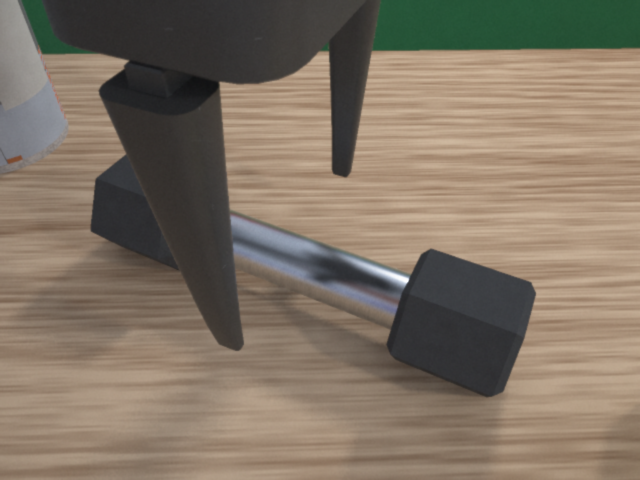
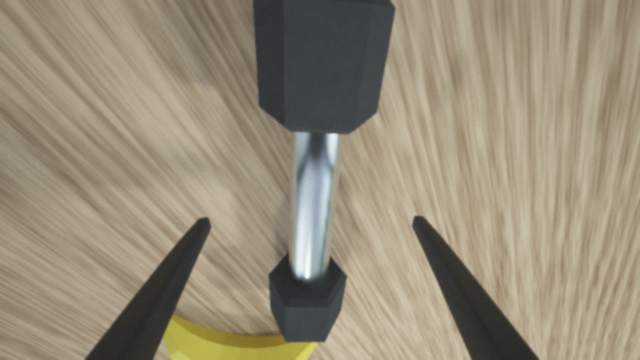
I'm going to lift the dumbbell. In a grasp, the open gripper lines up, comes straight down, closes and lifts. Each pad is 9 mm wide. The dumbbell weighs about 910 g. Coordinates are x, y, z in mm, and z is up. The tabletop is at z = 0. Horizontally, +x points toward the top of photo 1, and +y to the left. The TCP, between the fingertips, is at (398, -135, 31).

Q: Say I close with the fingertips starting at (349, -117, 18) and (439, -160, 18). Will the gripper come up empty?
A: No
